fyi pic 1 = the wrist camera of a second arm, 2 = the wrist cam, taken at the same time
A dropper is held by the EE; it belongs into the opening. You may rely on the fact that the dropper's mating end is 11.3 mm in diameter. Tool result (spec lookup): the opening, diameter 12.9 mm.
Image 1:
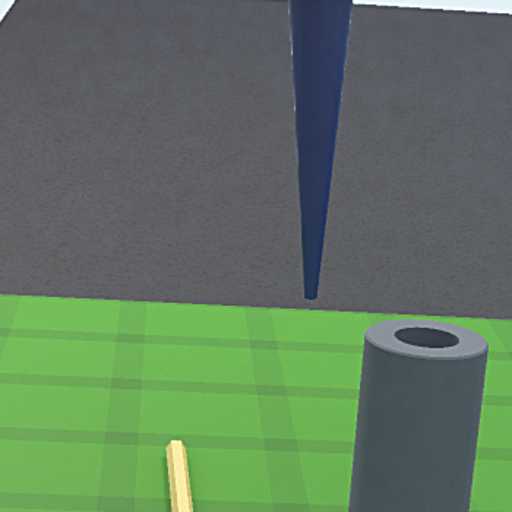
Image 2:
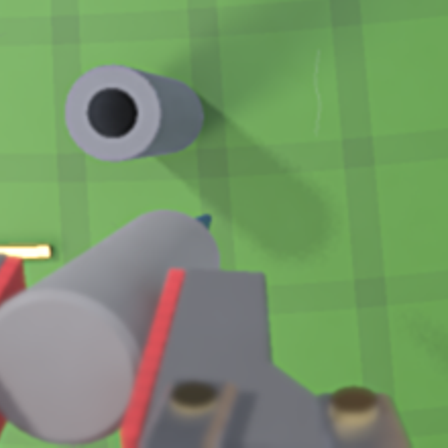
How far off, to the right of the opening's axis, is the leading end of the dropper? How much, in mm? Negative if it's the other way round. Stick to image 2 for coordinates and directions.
25.5

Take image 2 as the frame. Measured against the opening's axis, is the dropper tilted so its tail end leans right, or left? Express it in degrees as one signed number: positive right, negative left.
1

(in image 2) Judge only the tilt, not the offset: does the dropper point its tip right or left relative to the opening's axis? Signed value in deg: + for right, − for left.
-1
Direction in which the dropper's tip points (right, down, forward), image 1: [-0.03, 0.94, 0.33]

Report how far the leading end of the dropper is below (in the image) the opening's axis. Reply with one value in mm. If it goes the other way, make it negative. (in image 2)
24.0
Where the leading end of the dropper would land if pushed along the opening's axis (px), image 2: [214, 213]
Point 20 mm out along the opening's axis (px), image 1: [437, 238]
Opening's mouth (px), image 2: [112, 113]
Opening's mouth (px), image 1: [426, 337]
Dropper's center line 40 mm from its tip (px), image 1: [318, 71]
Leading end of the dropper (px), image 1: [310, 297]

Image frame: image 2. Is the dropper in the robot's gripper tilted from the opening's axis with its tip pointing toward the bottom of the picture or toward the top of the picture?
Up
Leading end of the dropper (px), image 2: [207, 218]
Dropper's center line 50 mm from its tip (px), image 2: [172, 255]
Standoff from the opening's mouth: 13.8 mm
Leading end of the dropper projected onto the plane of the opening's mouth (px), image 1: [304, 371]

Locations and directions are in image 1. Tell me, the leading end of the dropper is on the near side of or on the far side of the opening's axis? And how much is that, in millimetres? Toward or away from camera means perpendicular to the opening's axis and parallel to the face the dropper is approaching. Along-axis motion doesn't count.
Near side, 27.1 mm

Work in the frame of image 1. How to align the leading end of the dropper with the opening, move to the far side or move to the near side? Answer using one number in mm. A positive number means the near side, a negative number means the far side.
-27.1
